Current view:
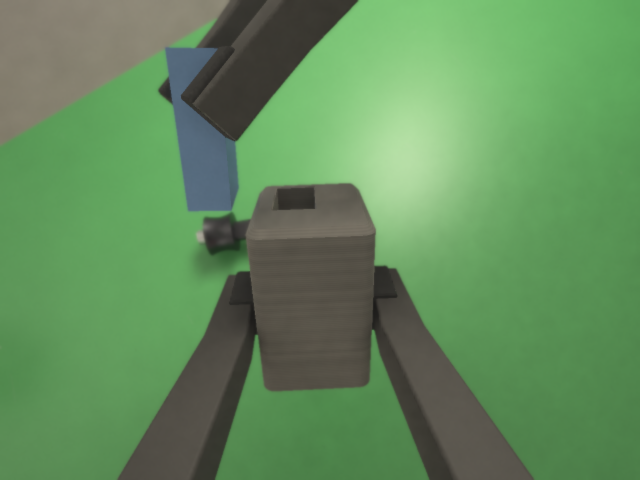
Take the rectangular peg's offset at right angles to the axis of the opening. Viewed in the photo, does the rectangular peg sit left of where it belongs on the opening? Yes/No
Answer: Yes

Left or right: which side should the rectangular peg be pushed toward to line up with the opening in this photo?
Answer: right

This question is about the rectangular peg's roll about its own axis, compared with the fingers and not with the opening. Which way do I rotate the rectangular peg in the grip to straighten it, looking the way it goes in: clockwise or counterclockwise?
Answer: counterclockwise

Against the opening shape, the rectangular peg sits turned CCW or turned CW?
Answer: CCW

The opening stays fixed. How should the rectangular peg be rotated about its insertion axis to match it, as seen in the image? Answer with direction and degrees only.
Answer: clockwise 3 degrees

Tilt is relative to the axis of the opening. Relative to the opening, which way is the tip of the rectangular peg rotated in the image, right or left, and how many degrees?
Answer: Left, 2 degrees

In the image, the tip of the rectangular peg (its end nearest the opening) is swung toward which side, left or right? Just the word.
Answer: left

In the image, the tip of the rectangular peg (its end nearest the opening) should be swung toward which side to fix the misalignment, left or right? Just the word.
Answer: right
